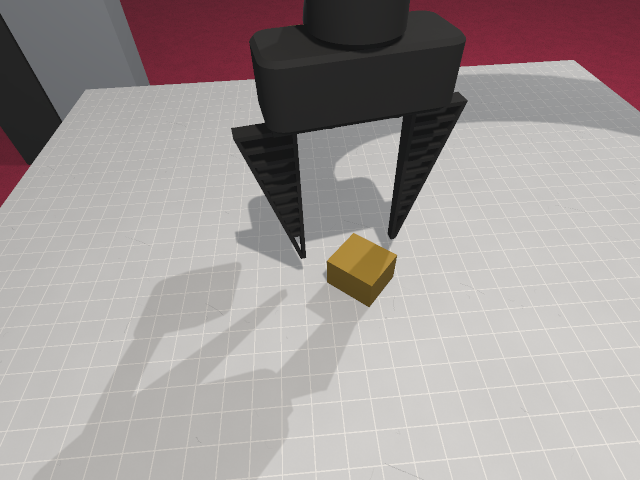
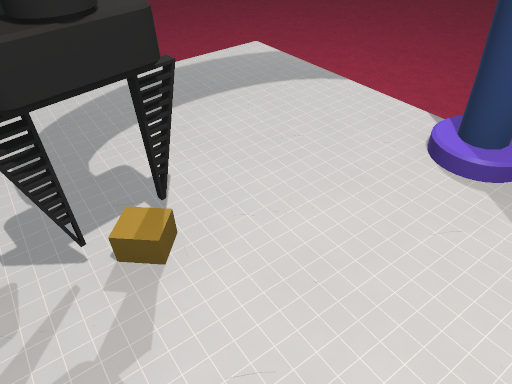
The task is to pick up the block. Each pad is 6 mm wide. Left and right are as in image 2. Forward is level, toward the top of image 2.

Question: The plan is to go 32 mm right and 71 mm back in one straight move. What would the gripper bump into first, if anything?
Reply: The block
